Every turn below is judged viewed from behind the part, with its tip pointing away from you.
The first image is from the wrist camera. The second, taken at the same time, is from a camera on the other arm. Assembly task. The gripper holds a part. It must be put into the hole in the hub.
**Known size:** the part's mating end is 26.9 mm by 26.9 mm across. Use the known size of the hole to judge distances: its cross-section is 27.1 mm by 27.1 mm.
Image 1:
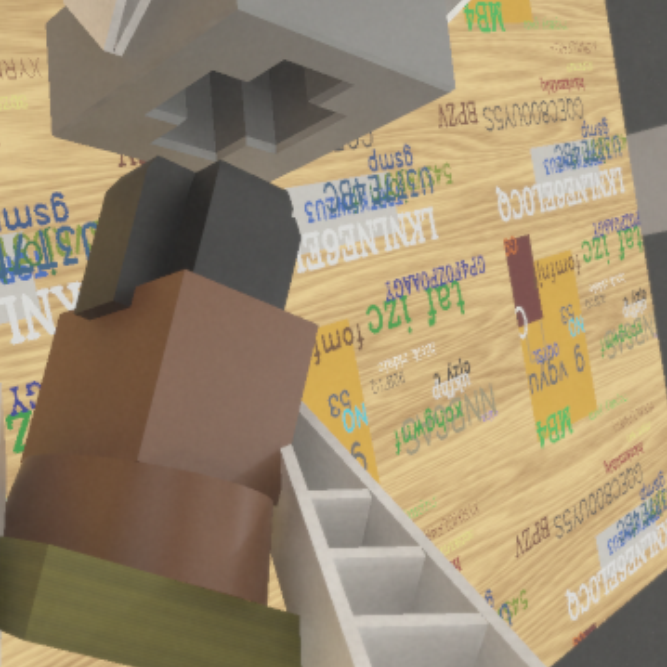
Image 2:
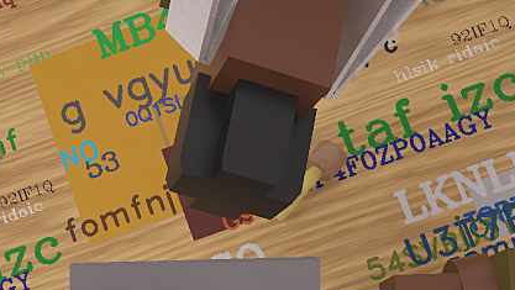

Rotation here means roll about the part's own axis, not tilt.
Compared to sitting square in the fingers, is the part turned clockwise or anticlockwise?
Clockwise

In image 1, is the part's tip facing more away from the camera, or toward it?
Away
